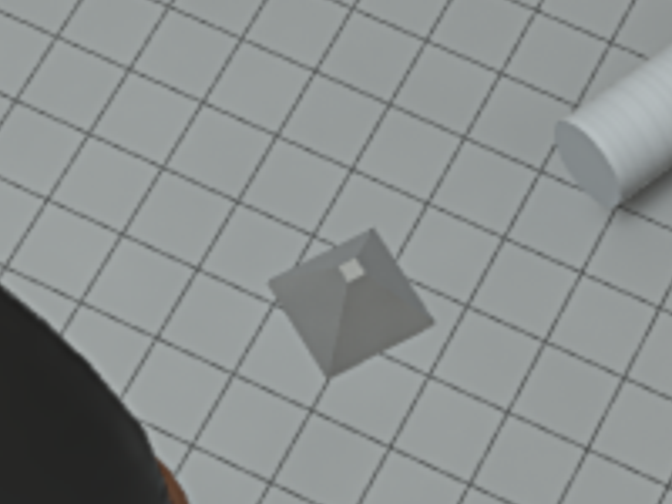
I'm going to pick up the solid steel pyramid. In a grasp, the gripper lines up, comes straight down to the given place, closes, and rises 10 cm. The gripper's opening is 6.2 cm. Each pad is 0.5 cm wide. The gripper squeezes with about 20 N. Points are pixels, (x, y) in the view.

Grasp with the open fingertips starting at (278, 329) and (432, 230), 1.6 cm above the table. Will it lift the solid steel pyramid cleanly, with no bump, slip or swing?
No
